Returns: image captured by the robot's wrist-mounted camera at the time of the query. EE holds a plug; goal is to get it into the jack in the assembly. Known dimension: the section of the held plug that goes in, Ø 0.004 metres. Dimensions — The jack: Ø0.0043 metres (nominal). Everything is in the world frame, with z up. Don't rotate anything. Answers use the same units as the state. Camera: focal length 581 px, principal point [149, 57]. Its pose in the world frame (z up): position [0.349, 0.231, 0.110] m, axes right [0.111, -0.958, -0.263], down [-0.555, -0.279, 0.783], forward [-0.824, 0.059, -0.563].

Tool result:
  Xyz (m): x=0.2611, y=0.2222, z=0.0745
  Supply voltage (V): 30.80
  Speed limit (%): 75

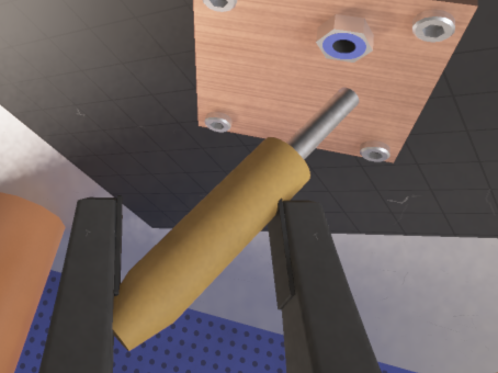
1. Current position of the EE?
x=0.2611, y=0.2222, z=0.0745

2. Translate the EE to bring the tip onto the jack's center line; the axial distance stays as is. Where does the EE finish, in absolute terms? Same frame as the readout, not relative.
x=0.2596, y=0.2237, z=0.0745

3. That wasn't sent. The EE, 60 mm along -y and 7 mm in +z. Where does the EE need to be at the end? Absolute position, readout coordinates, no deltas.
x=0.2611, y=0.1622, z=0.0815

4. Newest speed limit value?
75%
